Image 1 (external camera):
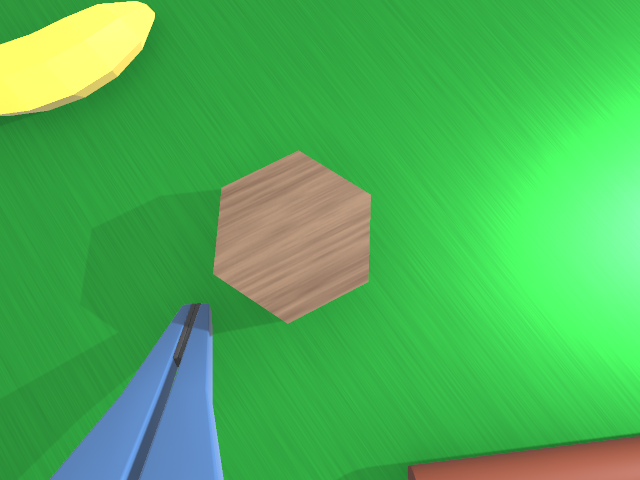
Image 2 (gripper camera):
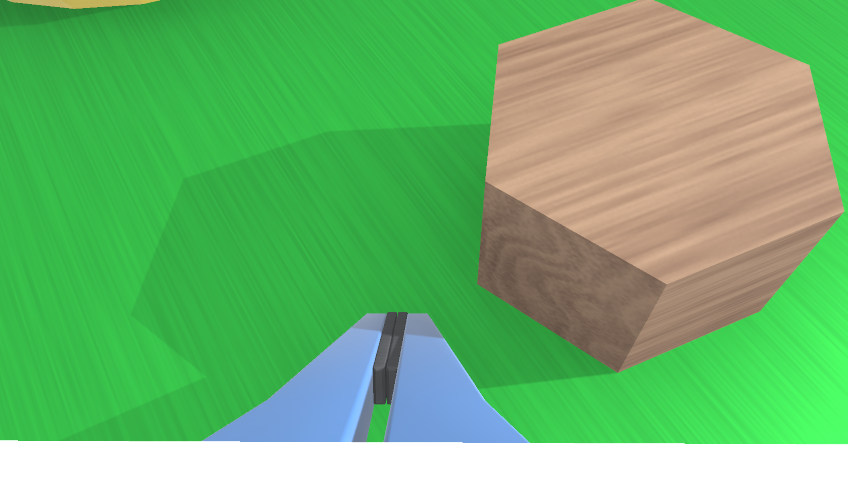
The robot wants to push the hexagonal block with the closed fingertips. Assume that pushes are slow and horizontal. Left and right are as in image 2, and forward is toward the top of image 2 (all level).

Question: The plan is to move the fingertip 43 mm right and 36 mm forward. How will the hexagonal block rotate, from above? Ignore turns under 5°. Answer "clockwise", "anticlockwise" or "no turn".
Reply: clockwise

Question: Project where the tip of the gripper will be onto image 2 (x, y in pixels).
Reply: [579, 189]

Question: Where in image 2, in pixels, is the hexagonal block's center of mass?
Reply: [632, 181]
